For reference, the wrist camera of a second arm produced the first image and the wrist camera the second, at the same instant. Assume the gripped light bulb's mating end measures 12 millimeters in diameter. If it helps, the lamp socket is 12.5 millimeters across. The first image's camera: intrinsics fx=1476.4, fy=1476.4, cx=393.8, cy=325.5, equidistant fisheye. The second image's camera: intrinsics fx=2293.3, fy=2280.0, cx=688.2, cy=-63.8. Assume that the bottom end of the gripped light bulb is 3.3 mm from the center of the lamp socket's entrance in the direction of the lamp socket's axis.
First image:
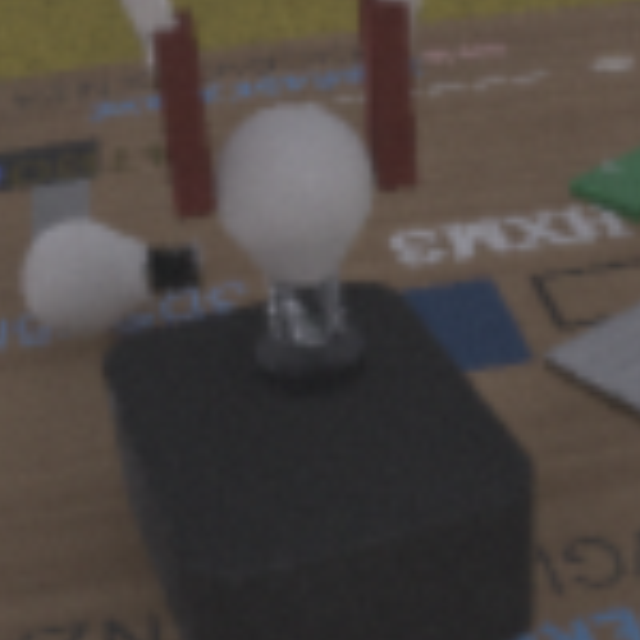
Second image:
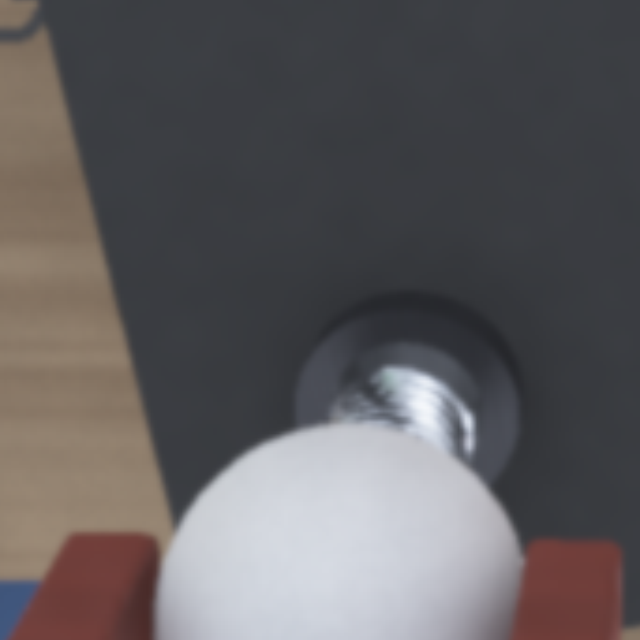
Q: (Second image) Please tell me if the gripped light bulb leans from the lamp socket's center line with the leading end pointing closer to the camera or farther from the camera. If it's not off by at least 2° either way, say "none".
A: none
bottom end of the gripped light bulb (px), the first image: (307, 329)
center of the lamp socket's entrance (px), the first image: (309, 346)
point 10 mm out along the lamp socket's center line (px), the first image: (304, 295)
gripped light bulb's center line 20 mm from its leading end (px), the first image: (297, 223)
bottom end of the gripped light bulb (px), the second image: (401, 432)
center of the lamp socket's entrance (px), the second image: (406, 413)
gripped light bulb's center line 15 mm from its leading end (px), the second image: (371, 525)
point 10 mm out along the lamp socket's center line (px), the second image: (388, 471)
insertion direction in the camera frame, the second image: [0.02, -0.25, 0.97]
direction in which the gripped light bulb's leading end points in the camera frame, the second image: [0.02, -0.25, 0.97]
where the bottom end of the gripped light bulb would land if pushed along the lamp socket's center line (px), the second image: (406, 413)
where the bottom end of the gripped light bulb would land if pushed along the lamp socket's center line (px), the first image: (309, 346)
